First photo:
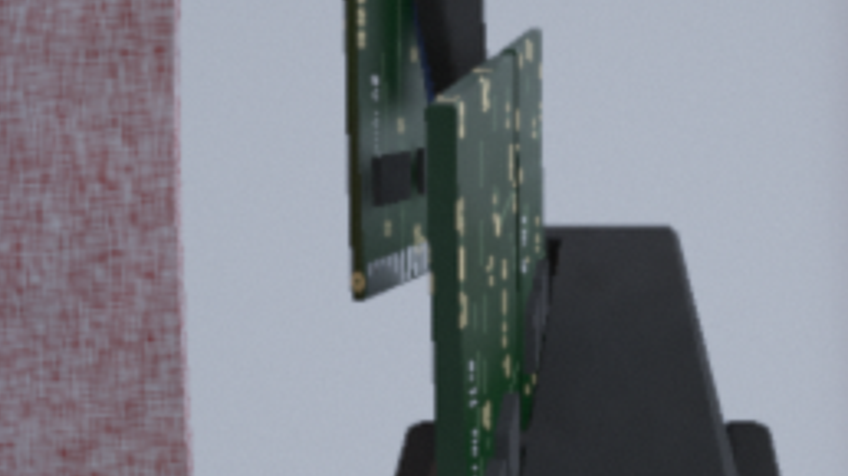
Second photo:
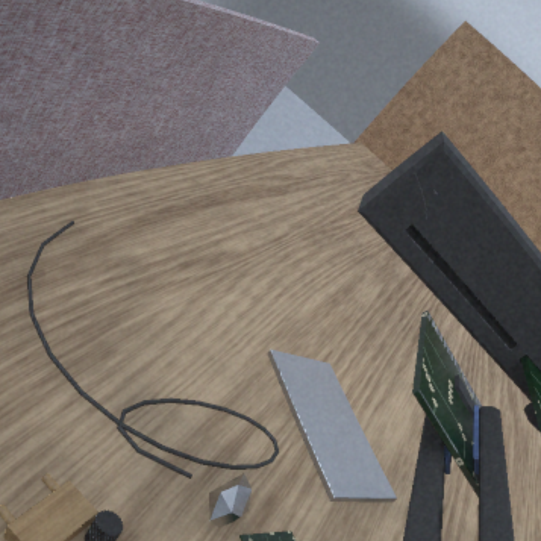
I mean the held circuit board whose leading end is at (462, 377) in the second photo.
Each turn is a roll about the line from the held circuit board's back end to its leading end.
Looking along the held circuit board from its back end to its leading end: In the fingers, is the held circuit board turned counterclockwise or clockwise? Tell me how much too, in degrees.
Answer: 27° counterclockwise

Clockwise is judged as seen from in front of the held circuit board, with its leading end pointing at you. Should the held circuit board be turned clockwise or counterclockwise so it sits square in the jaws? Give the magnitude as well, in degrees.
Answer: 27° counterclockwise

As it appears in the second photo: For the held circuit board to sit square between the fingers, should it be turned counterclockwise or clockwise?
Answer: Clockwise

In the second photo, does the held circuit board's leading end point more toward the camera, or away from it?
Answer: Away

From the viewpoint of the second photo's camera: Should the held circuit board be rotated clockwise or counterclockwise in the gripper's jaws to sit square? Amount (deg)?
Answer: 27° clockwise
